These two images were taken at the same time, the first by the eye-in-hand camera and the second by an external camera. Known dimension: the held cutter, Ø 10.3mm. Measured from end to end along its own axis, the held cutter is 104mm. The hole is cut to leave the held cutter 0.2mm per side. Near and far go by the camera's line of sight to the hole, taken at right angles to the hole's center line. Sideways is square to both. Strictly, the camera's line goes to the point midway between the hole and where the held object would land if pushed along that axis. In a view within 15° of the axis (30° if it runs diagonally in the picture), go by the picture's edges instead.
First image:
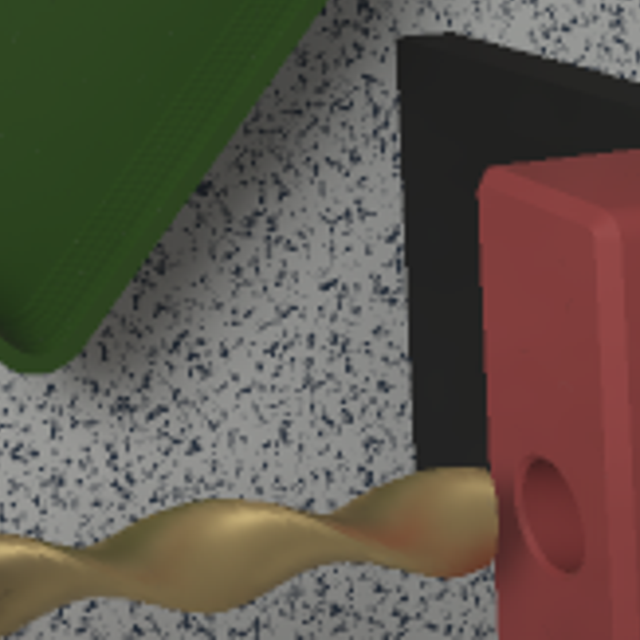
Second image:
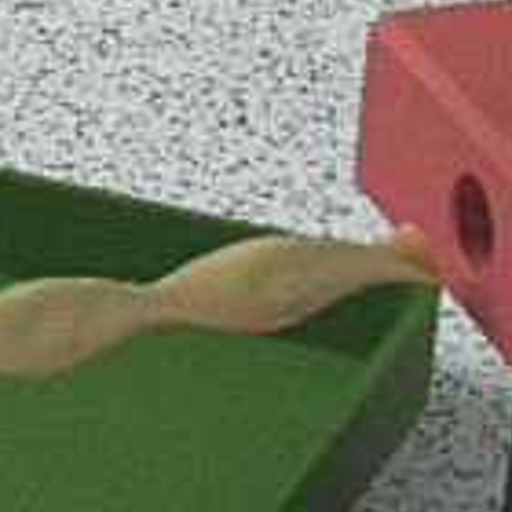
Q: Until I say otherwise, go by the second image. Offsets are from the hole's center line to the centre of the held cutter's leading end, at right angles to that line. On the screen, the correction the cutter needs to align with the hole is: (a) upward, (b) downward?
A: (a) upward
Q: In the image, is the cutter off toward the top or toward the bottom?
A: Bottom
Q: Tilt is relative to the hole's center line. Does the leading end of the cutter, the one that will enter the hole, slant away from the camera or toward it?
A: toward
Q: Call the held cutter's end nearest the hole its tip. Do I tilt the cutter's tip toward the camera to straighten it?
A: No.
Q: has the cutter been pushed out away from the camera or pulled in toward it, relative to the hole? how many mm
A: pushed out away from the camera, 1 mm
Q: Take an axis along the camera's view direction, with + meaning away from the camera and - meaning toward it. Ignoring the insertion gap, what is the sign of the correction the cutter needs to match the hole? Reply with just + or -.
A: -
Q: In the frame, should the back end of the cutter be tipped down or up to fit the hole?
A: up
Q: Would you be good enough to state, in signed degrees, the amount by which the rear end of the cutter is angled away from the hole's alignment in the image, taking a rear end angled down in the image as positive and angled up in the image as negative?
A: +3°
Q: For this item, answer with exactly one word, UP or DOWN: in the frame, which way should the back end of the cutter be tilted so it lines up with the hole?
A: UP
